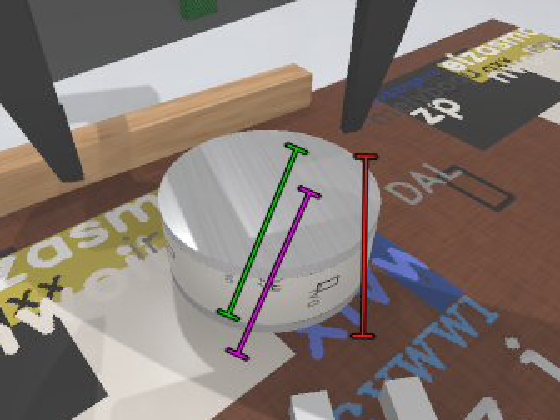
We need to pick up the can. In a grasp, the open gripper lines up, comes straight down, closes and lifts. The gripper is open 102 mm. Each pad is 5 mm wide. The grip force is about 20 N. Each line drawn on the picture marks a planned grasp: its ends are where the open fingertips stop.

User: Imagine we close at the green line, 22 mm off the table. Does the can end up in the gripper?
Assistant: Yes
